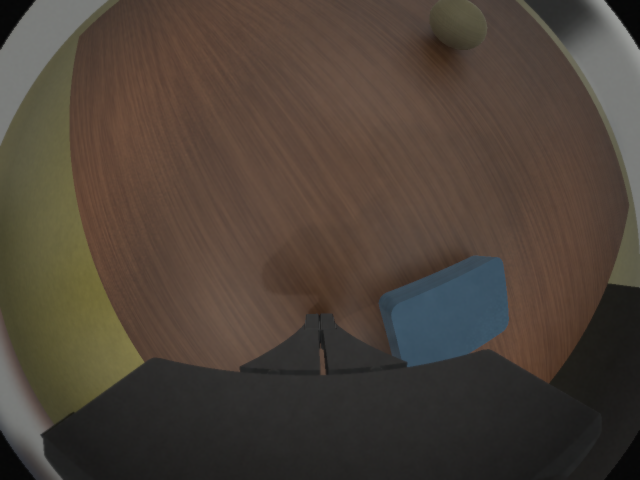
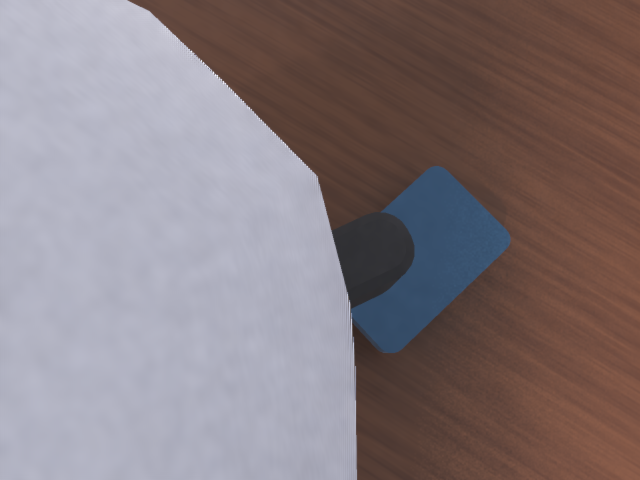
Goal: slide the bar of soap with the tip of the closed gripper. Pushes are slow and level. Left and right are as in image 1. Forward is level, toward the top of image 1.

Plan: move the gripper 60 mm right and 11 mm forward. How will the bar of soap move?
It slides, and turns clockwise by about 10° (seen from above).

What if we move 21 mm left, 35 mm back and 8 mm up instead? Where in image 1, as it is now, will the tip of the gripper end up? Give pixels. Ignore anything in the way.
[288, 373]

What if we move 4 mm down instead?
[319, 320]

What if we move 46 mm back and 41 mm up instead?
[321, 416]
